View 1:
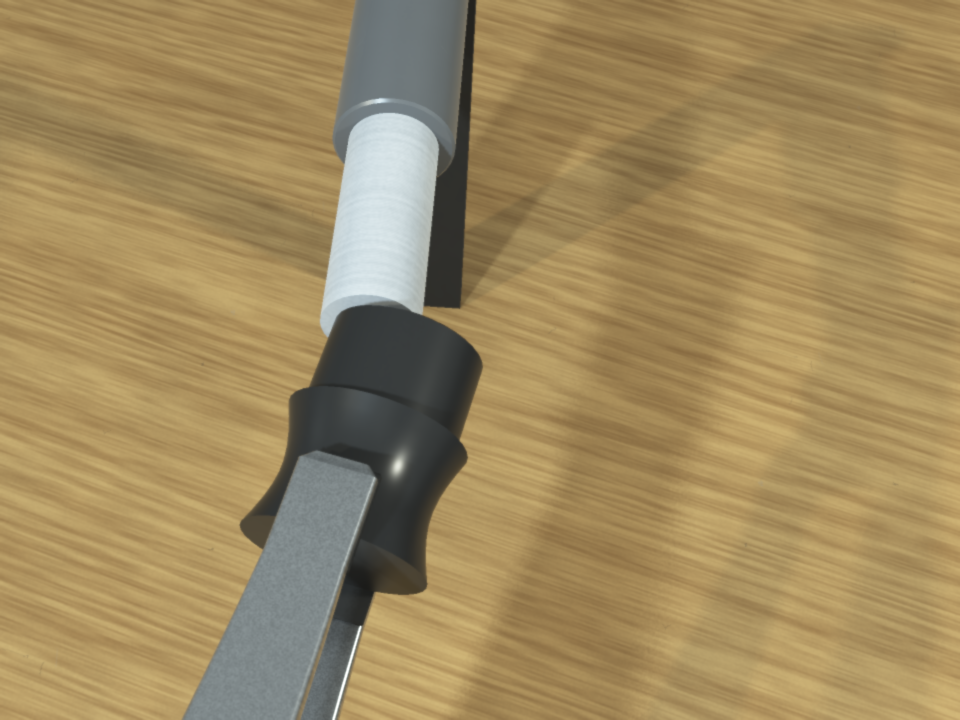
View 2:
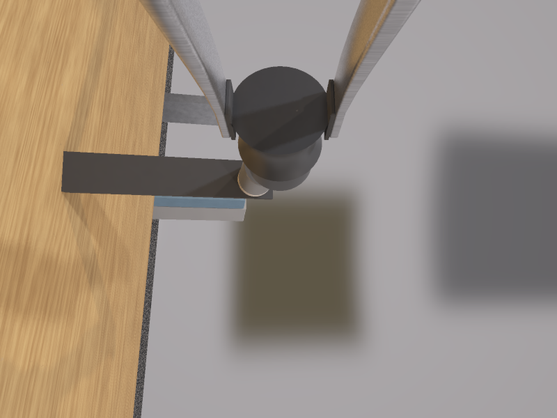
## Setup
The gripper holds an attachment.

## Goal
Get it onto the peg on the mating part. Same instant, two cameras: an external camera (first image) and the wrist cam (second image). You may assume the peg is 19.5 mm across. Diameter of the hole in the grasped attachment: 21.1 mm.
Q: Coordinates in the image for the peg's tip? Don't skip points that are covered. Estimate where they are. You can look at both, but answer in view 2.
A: (278,146)

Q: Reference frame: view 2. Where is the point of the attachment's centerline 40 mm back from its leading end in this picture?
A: (280,114)

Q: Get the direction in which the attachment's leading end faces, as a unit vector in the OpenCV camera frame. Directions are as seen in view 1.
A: [0.28, -0.86, 0.42]

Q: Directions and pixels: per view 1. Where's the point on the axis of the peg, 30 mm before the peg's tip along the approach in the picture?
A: (353,459)

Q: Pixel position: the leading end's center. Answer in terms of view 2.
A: (280,160)

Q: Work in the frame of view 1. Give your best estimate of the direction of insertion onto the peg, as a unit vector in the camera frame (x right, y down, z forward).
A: [0.05, -0.81, 0.58]

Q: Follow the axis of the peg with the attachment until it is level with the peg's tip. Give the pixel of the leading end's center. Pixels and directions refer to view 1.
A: (410,327)

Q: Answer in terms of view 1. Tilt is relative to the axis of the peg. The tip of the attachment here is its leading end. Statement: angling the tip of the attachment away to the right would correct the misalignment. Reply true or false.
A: false

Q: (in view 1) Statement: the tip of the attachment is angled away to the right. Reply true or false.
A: true

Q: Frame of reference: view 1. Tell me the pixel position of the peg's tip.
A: (370,326)

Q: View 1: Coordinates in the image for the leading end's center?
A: (408,345)

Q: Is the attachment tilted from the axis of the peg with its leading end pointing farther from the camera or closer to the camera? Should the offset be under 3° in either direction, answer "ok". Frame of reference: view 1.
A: Closer

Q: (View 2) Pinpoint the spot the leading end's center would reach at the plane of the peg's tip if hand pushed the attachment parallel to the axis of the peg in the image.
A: (278,162)

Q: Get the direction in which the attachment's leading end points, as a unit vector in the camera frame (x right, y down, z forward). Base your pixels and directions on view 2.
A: [0.00, 0.28, 0.96]
